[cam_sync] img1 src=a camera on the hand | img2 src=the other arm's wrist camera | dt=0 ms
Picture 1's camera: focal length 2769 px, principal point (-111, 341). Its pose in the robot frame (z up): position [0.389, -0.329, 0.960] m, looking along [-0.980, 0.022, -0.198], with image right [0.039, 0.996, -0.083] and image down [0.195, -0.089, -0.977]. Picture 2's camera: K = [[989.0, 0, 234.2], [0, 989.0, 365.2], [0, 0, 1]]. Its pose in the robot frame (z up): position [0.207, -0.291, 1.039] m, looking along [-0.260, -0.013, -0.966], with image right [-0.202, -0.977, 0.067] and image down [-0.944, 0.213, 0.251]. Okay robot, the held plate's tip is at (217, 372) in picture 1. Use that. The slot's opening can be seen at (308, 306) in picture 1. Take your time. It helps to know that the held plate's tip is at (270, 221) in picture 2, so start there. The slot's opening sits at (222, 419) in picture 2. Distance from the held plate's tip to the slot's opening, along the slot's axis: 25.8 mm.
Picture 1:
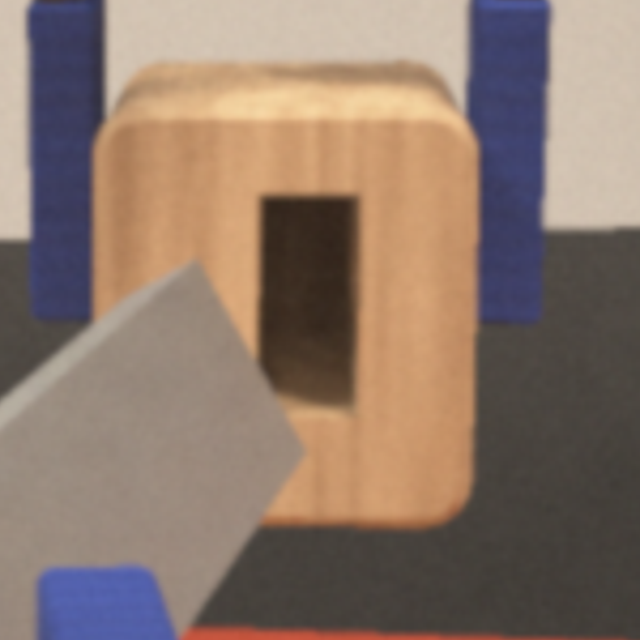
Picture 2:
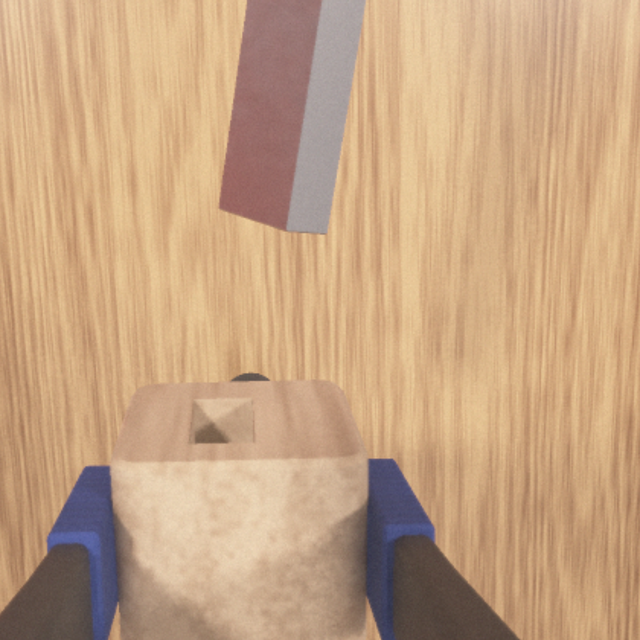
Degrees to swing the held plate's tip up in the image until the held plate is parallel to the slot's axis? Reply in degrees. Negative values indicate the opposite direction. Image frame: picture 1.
-1
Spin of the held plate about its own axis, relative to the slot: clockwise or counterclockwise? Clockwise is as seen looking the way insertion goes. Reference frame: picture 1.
Counterclockwise
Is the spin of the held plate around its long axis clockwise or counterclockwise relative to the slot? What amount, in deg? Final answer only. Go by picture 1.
Counterclockwise, 30°
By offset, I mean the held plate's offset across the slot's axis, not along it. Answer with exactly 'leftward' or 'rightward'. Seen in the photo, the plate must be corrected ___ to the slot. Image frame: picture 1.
rightward
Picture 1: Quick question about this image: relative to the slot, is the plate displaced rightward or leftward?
It's displaced leftward.
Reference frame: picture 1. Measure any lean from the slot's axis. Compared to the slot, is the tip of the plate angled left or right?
Right.
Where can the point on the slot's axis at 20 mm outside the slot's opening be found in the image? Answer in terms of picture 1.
(309, 356)
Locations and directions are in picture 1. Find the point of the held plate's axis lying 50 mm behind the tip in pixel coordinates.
(47, 560)
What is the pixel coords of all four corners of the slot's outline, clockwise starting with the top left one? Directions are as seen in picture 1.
(257, 194), (361, 194), (357, 418), (256, 416)
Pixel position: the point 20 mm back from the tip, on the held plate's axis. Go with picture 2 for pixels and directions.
(295, 56)
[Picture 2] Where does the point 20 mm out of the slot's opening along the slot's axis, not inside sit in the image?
(218, 269)
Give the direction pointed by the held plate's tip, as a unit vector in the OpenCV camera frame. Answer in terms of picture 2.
[-0.14, 0.96, 0.25]
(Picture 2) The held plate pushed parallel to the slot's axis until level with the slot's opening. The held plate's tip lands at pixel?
(273, 418)
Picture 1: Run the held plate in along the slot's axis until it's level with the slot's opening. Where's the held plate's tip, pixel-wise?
(225, 306)
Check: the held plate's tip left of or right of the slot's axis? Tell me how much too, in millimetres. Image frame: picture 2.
Right, 6.7 mm
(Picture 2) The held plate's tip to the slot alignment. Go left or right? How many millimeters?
Left, 6.7 mm
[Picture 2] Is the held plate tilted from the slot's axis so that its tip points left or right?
Left
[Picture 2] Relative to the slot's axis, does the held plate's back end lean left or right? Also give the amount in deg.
Right, 10°
